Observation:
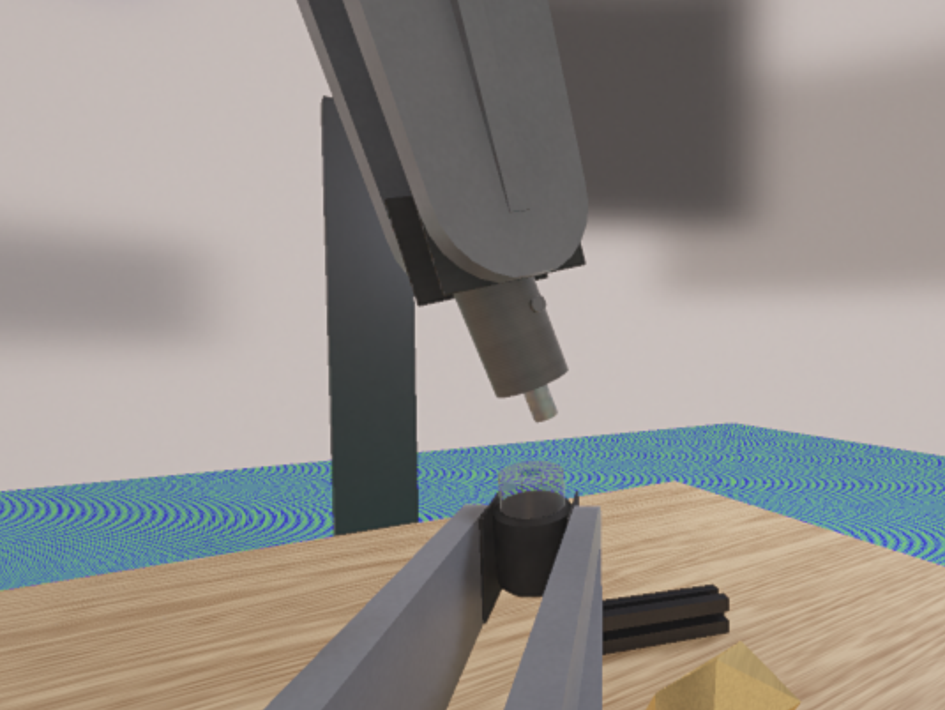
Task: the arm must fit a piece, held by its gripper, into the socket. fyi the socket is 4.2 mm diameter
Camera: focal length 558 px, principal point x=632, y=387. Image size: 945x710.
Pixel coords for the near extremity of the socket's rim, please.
x=531, y=476

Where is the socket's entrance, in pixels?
x=531, y=472

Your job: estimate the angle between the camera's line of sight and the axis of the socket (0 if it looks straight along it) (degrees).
69°

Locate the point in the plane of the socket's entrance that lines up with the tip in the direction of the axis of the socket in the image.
x=551, y=521

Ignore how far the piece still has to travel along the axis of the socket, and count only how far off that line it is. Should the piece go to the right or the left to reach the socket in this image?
The left

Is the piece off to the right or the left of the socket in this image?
The right

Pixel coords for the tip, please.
x=546, y=417

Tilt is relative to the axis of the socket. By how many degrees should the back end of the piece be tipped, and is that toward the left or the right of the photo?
18°, toward the right.

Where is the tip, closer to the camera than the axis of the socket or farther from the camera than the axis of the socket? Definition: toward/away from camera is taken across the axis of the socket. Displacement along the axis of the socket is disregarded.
Closer

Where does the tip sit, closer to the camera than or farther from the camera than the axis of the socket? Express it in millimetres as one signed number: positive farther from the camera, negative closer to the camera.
-22.9

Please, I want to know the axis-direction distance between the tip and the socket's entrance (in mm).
17.9 mm

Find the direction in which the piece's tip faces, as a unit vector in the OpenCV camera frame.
[0.32, 0.91, 0.26]

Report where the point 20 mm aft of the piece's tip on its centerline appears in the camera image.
x=498, y=296

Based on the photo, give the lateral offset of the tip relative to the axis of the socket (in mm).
23.1 mm
